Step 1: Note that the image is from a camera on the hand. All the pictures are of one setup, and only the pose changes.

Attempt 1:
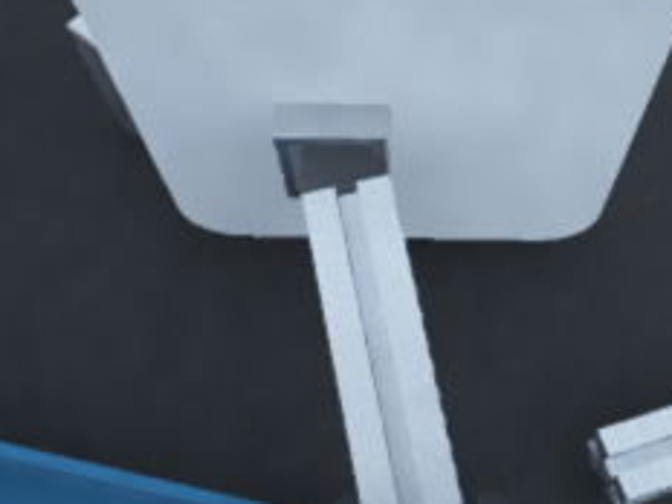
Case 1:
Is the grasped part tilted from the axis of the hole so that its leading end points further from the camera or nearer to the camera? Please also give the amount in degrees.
9 deg nearer
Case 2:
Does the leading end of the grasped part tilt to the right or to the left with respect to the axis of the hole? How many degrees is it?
14 deg left
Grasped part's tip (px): (351, 201)
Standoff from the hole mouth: 8.5 mm

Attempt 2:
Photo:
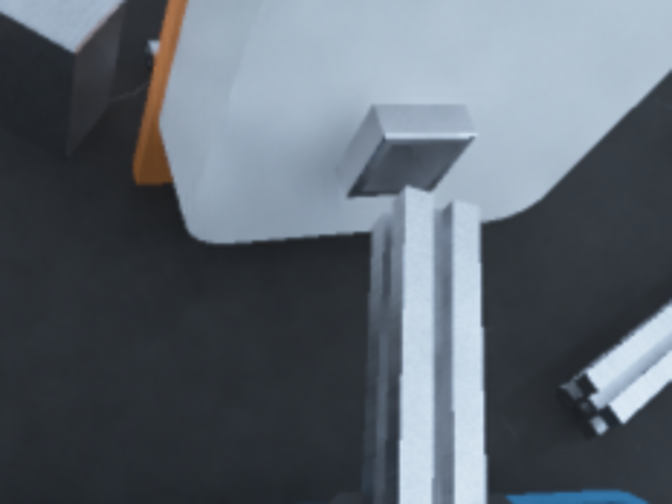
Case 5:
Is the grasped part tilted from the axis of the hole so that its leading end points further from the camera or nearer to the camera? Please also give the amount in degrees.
9 deg further
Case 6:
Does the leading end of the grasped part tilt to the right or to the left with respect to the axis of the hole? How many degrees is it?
18 deg right
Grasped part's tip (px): (424, 215)
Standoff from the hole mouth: 9.8 mm

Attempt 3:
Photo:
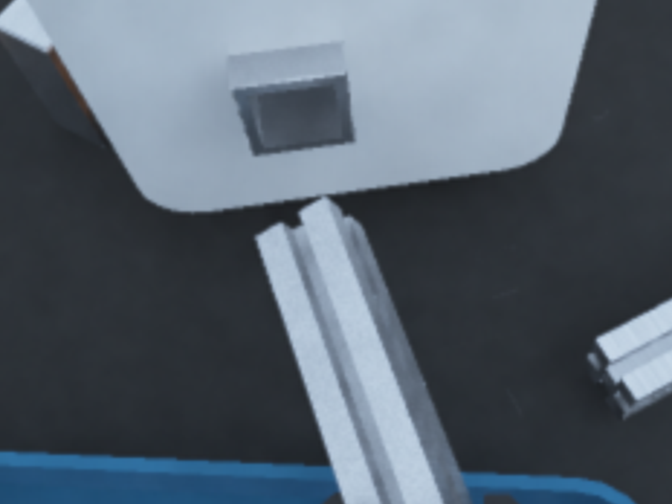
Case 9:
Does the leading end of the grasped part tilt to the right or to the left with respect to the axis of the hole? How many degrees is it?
11 deg left
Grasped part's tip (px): (310, 231)
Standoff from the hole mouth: 17.2 mm

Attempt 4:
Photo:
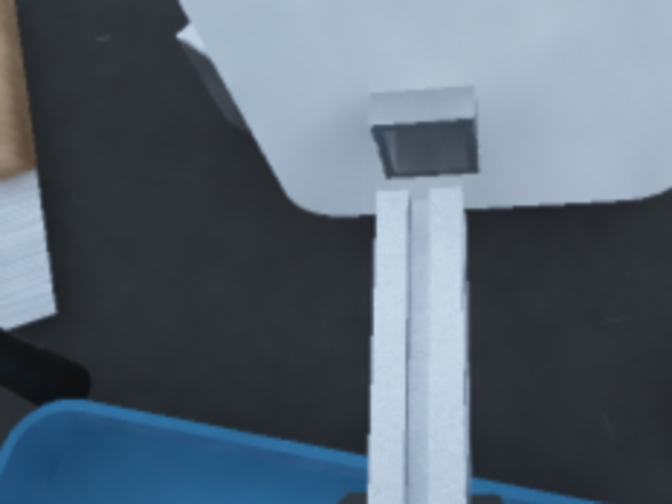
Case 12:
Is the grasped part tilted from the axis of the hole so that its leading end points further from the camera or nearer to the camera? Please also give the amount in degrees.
0 deg
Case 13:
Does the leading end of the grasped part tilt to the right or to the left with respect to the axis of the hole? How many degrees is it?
0 deg
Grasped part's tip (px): (423, 210)
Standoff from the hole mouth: 15.8 mm

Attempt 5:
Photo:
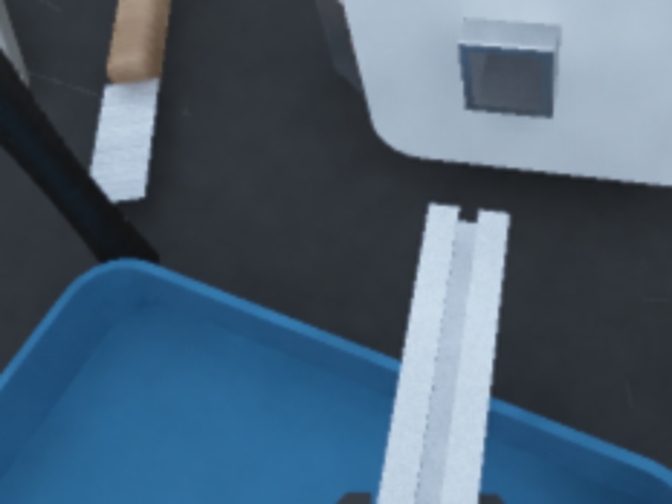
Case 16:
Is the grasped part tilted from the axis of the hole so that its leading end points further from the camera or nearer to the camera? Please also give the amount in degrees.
3 deg further
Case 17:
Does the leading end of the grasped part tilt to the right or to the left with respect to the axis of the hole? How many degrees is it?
5 deg left
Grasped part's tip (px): (466, 232)
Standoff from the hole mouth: 37.6 mm

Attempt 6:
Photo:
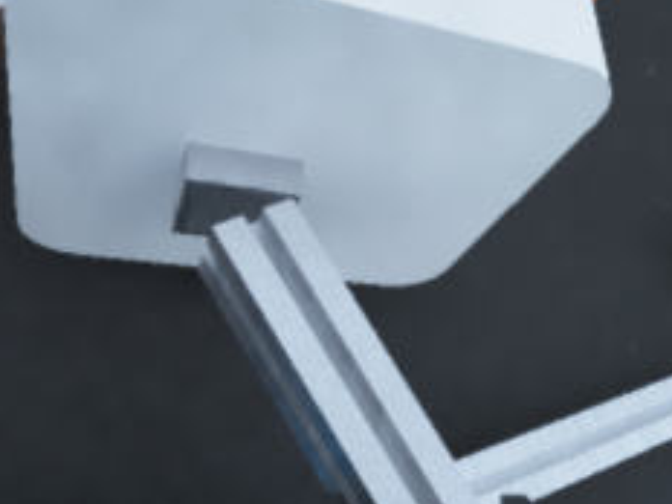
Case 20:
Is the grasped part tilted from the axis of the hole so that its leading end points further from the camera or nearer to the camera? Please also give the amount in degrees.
5 deg nearer
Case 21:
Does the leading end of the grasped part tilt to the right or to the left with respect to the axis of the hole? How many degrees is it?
29 deg left
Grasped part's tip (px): (243, 234)
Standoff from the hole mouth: 7.4 mm

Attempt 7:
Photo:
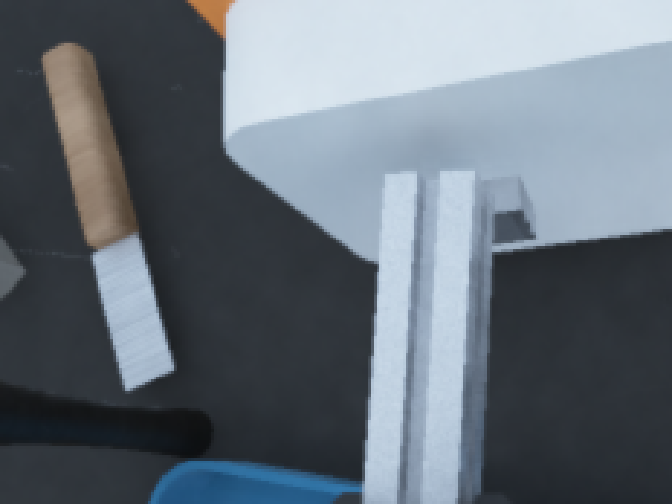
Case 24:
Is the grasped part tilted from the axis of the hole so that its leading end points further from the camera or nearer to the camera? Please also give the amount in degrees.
6 deg nearer
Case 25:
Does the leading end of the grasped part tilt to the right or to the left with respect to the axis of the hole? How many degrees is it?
7 deg right
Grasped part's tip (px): (442, 185)
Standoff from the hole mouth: 1.7 mm

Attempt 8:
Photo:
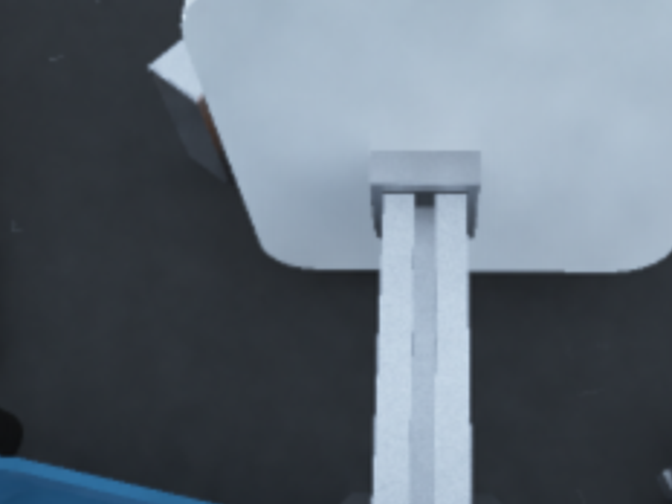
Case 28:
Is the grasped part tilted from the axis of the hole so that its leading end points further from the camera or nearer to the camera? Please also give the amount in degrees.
0 deg
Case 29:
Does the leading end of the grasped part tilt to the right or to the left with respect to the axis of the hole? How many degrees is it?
0 deg
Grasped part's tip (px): (424, 215)
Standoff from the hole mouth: 0.6 mm
